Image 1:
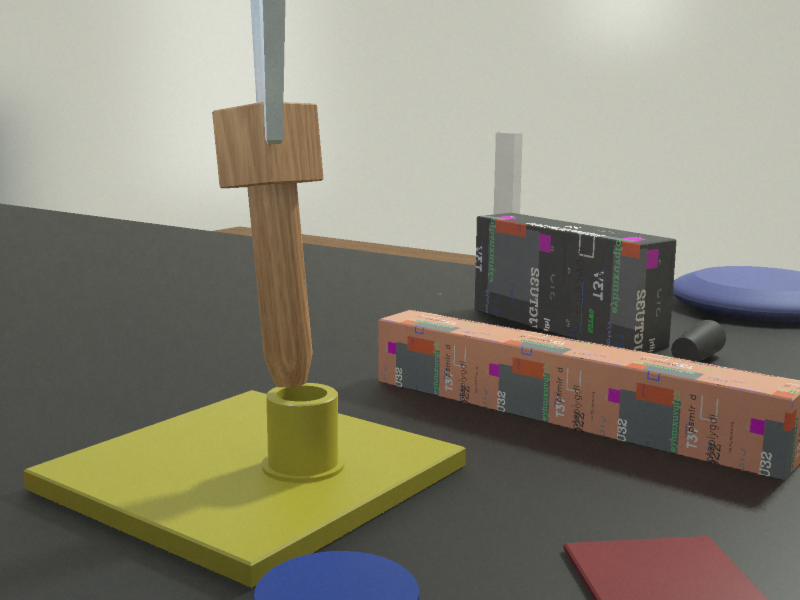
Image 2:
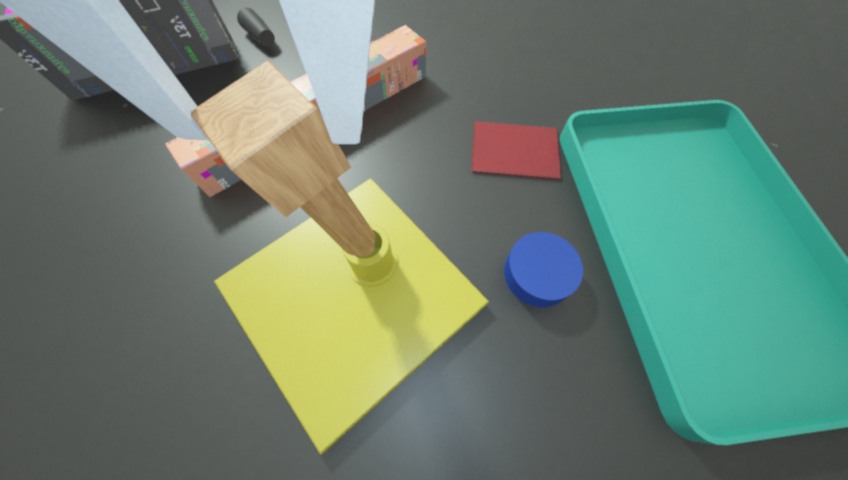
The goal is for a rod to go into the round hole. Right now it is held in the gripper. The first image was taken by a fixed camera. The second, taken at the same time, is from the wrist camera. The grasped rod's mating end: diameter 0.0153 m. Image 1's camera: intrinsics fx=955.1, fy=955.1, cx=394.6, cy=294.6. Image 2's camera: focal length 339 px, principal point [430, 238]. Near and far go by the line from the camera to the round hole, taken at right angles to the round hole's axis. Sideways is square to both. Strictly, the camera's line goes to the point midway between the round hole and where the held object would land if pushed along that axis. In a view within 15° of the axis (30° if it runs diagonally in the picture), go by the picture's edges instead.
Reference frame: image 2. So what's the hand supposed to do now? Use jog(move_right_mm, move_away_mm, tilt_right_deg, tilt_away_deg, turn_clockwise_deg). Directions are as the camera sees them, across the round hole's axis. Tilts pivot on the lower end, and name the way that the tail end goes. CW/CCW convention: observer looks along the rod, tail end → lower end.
jog(1.2, 3.3, 8, 0, 0)
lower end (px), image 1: [291, 384]
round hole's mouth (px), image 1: [302, 393]
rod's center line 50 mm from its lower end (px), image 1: [276, 226]
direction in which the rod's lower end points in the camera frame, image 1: [0.08, 0.99, 0.10]
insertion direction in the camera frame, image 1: [0.00, 0.98, 0.22]
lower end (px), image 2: [364, 246]
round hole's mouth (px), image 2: [365, 243]
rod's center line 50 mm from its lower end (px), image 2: [318, 191]
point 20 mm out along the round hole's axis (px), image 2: [357, 222]
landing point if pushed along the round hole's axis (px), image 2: [365, 249]
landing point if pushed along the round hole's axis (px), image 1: [291, 394]
